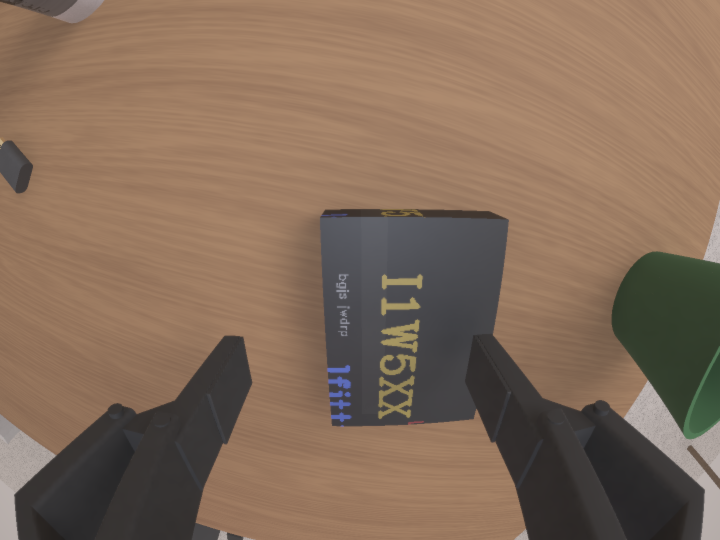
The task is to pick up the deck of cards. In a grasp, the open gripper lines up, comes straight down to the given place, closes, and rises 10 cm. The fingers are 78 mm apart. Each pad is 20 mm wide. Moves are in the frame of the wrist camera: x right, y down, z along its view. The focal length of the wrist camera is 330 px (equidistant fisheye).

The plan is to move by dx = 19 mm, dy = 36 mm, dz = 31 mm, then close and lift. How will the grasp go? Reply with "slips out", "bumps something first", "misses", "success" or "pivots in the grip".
success
